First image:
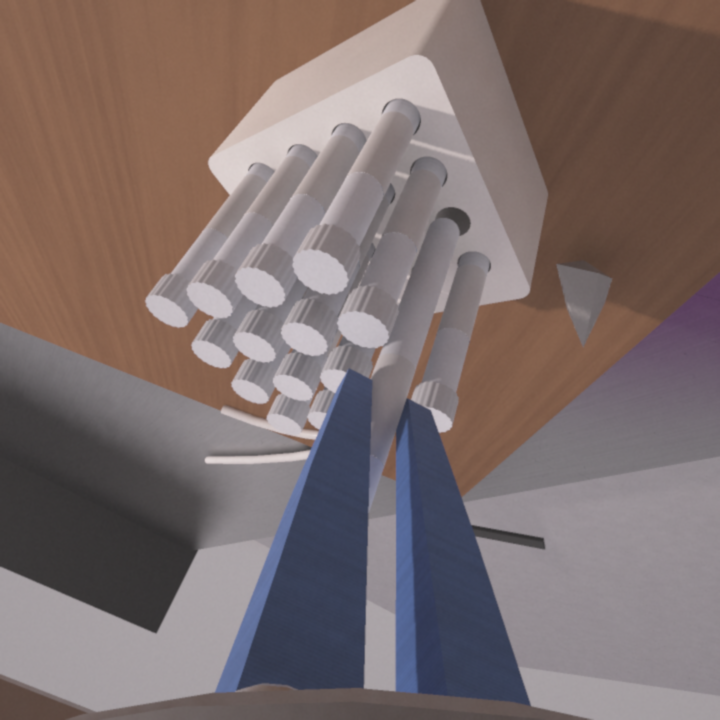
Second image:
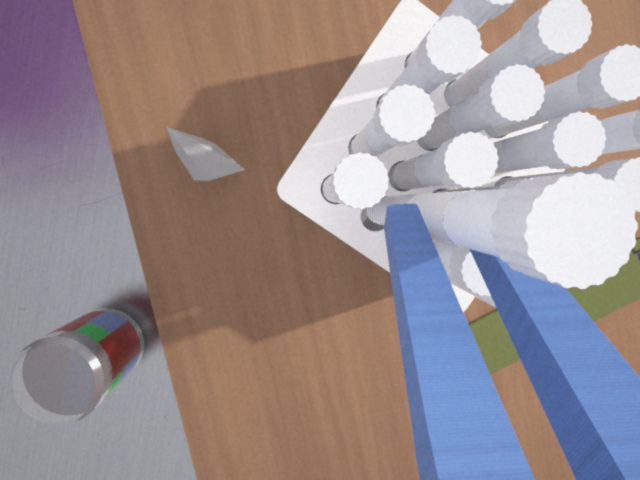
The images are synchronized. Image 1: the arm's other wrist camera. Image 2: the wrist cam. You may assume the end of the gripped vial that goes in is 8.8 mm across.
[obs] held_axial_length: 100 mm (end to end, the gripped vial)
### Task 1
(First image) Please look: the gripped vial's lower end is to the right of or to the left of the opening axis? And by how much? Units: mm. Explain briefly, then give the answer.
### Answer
Tip at (444, 229), opening at (452, 222)
Gap along the axis ≈ 1.8 mm
Pushed straight in, it lands at (446, 225)
Its miss has a component of 5.2 px to the left
Scale that way ≈ 3.6 px/mm
Offset = 5.2 / 3.6 = 1.4 mm
Final answer: 1.4 mm left

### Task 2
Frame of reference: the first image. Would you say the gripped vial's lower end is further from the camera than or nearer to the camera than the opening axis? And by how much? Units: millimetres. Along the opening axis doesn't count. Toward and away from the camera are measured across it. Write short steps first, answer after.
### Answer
Tip at (444, 229), opening at (452, 222)
Gap along the axis ≈ 1.8 mm
Pushed straight in, it lands at (446, 225)
Its miss has a component of 5.2 px further from the camera
Scale that way ≈ 2.91 px/mm
Offset = 5.2 / 2.91 = 1.8 mm
Final answer: 1.8 mm further
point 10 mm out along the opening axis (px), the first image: (444, 245)
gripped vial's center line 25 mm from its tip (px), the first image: (422, 291)
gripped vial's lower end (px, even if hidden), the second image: (379, 210)
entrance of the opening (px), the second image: (375, 216)
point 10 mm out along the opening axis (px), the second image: (381, 217)
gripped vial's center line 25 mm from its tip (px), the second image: (397, 211)
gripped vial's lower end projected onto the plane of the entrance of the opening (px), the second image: (378, 209)

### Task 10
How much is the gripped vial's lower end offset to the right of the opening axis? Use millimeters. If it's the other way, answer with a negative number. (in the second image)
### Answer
0.9
